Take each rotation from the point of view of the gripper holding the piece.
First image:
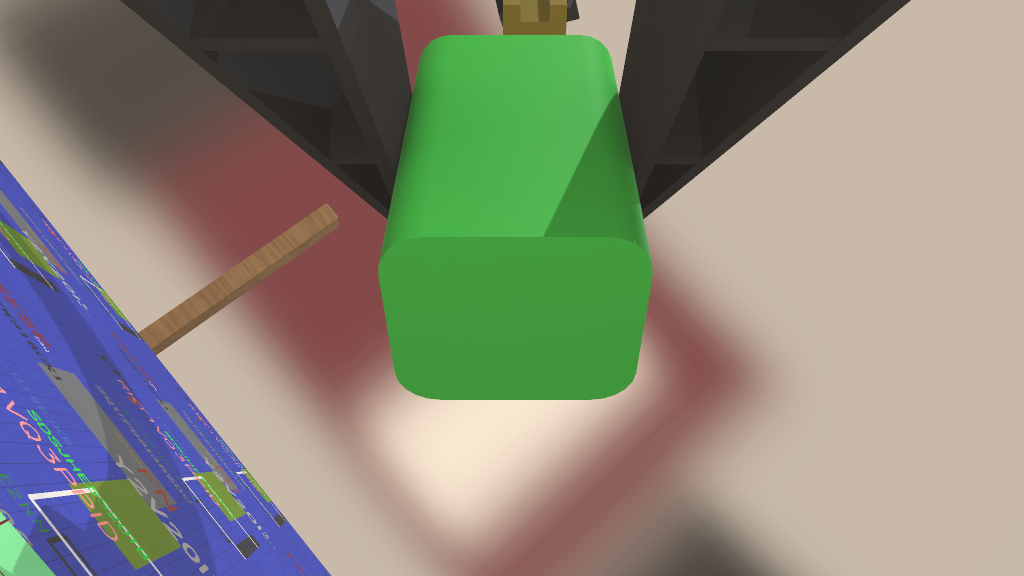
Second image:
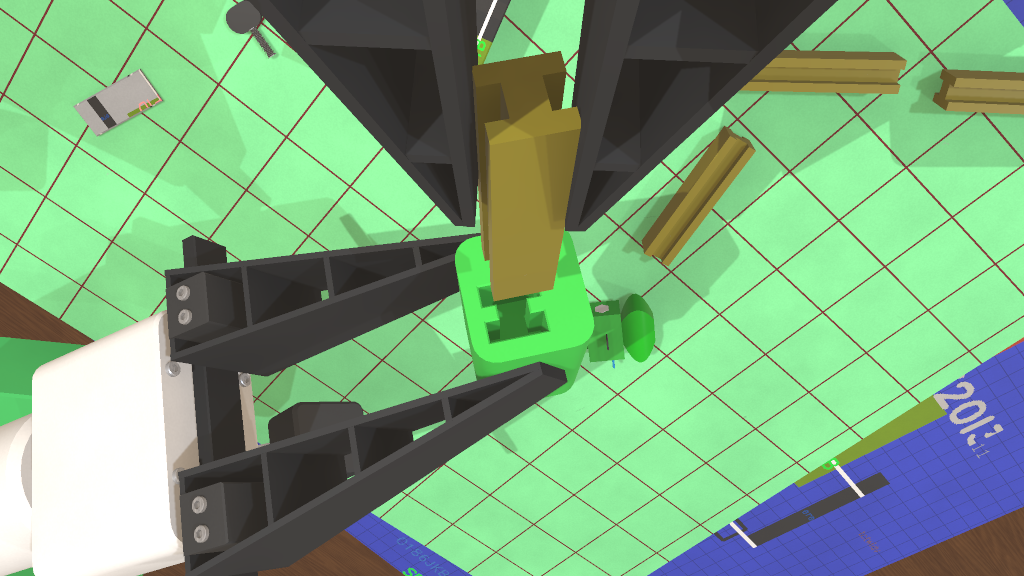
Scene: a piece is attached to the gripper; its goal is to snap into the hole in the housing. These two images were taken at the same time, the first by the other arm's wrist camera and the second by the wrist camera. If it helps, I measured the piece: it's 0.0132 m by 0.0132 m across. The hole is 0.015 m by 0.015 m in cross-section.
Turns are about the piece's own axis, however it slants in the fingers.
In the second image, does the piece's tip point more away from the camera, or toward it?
Away

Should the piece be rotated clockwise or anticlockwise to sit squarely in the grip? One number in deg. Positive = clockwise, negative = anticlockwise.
15

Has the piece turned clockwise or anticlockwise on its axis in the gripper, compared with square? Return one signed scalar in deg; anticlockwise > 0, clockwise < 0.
15
